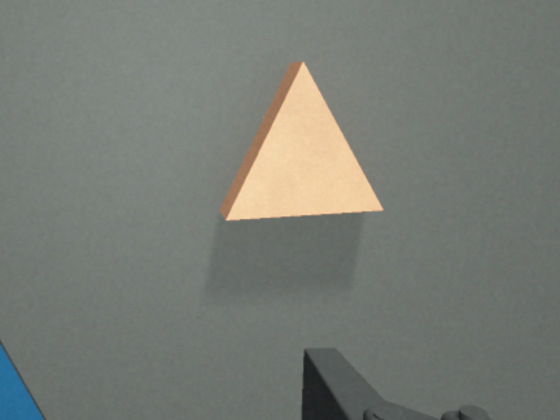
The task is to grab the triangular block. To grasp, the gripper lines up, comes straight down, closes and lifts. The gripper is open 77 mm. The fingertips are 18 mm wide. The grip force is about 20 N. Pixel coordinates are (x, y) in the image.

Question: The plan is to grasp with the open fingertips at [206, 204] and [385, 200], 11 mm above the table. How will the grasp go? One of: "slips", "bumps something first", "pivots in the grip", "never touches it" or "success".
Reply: success
